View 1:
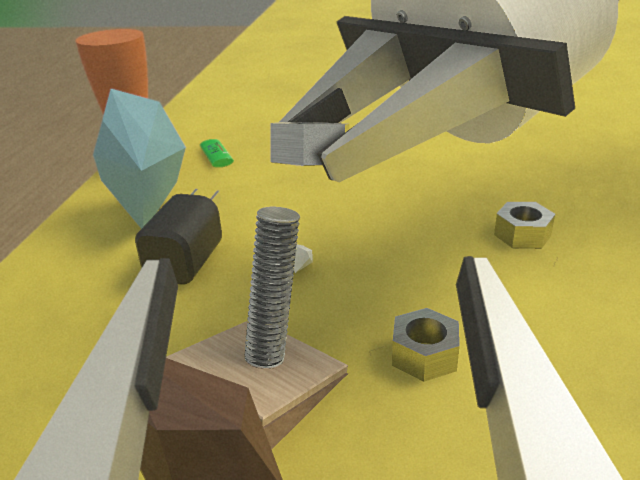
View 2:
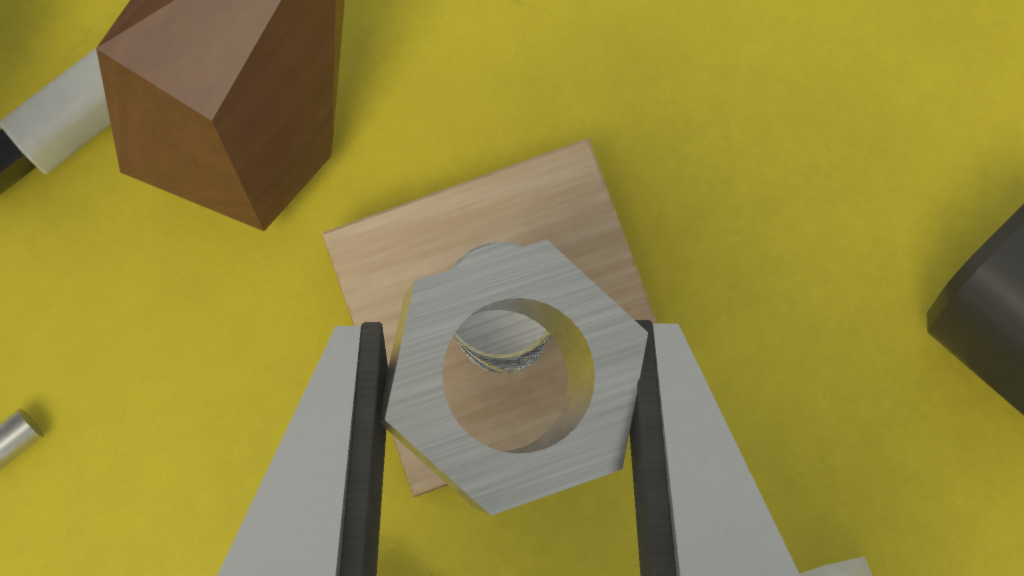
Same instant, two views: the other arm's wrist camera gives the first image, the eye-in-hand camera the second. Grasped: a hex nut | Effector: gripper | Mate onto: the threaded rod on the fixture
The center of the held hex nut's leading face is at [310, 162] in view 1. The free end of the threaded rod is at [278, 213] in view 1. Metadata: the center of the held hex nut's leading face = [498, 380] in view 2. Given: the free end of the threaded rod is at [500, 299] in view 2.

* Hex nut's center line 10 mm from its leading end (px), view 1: [310, 133]
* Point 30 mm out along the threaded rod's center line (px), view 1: [286, 129]
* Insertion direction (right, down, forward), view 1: [-0.12, 0.93, 0.34]
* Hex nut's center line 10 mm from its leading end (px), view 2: [513, 376]
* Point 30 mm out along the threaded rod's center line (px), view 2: [497, 274]
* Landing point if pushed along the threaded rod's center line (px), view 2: [500, 383]
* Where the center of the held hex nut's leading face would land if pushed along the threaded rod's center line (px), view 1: [304, 210]
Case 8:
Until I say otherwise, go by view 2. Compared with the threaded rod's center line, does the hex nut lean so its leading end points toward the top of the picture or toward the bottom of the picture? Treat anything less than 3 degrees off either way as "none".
none
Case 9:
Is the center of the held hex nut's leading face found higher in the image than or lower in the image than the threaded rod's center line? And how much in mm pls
11.0 mm lower
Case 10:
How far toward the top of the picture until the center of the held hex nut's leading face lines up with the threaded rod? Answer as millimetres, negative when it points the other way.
+11.0
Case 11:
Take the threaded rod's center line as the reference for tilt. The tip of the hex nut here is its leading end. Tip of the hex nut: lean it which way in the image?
Right
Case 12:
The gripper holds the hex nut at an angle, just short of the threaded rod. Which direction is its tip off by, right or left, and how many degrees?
Left, 10 degrees
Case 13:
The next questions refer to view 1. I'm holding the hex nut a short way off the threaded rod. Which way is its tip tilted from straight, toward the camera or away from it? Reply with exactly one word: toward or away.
toward
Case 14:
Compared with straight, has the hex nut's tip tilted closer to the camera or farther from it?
Closer to the camera.
